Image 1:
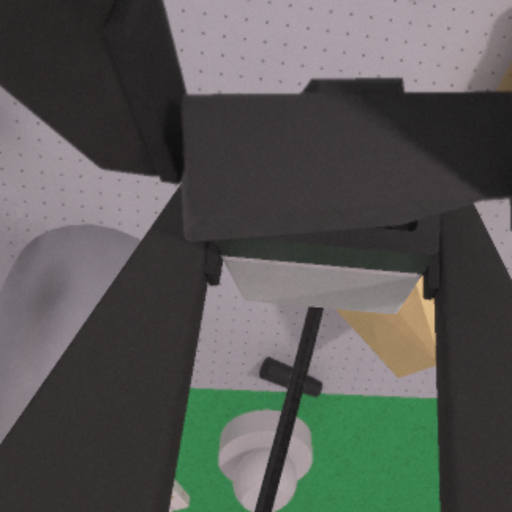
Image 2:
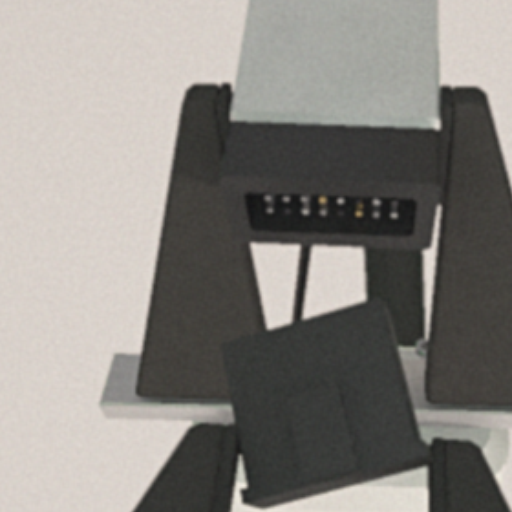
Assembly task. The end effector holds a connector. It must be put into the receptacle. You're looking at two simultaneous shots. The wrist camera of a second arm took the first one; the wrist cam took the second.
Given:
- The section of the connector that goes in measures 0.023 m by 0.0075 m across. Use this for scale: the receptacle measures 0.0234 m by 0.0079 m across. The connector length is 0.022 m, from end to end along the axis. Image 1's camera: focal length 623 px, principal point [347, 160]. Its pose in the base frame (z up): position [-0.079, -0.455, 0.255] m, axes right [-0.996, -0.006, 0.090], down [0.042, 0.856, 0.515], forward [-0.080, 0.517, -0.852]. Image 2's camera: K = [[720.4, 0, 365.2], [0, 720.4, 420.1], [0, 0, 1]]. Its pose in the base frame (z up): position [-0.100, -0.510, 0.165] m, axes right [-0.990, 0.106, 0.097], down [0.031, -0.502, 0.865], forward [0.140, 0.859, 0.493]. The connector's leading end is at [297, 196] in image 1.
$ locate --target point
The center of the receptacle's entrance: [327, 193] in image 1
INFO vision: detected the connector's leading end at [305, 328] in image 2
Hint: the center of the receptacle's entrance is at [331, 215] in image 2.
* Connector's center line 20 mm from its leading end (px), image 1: [358, 154]
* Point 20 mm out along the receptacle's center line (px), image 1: [331, 121]
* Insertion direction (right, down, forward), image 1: [-0.05, 0.40, 0.91]
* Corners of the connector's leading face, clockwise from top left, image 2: [218, 343], [381, 294], [390, 314], [238, 359]
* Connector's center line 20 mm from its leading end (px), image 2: [337, 467]
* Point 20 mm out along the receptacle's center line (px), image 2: [321, 339]
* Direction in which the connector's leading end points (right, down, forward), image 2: [-0.22, -0.94, 0.25]
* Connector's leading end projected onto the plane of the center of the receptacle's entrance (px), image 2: [313, 243]
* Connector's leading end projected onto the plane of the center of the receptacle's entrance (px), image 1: [300, 238]

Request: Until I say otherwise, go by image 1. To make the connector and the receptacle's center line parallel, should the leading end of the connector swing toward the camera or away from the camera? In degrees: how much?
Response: Toward, 12°

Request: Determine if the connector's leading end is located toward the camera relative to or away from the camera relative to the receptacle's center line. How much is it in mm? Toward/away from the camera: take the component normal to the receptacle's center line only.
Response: Toward, 5.9 mm

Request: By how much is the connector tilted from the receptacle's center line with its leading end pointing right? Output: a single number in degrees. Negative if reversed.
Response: -14

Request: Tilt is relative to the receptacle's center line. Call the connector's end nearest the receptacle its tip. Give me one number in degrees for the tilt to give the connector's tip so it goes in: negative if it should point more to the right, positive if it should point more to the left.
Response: -14°

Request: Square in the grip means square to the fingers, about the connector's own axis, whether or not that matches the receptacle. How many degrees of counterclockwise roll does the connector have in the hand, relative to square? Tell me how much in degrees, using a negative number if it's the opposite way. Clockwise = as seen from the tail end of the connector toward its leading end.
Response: 15

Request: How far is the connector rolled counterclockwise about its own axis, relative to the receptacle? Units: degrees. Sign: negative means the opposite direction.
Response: 13

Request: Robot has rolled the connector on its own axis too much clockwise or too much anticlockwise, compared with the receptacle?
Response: anticlockwise
